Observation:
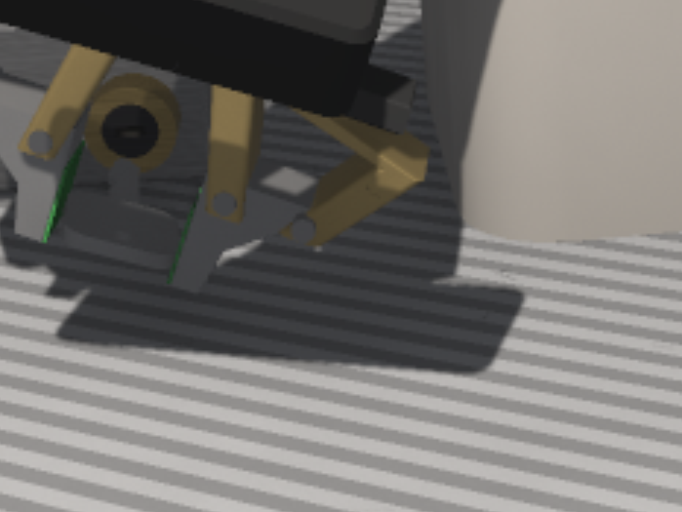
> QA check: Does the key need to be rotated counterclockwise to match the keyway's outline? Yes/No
Yes
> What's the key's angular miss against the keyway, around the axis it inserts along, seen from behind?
22 degrees clockwise
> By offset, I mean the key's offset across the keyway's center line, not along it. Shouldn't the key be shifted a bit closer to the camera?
Yes
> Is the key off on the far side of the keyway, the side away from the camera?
Yes
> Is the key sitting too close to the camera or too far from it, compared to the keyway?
Too far
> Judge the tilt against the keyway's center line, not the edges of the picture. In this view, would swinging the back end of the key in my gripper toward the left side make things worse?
No
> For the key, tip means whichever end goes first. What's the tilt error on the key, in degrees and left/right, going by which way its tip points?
5° left
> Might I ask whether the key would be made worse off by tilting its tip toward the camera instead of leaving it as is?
No
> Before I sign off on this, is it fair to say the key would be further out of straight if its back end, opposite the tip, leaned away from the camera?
No
